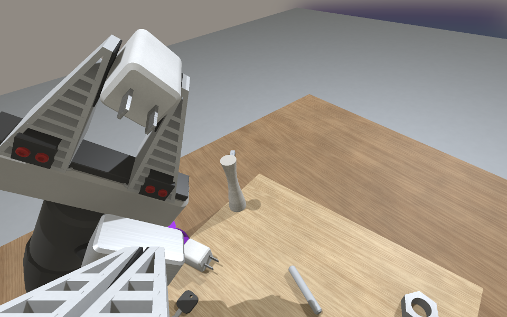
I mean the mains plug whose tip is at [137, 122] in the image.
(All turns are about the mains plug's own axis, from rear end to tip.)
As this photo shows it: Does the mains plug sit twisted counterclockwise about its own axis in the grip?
no

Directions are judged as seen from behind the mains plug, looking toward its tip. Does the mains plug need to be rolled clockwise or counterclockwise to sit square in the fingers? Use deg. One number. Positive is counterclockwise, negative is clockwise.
-14

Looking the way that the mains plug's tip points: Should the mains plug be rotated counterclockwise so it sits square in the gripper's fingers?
no
